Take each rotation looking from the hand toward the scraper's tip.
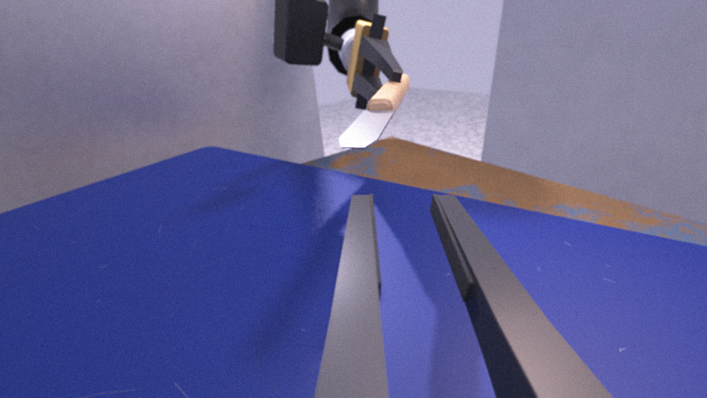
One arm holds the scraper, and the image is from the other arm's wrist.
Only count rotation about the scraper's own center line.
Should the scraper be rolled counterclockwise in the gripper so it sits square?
Yes
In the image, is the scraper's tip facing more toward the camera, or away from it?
Toward
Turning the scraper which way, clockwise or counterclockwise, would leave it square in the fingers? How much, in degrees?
Counterclockwise, 16°
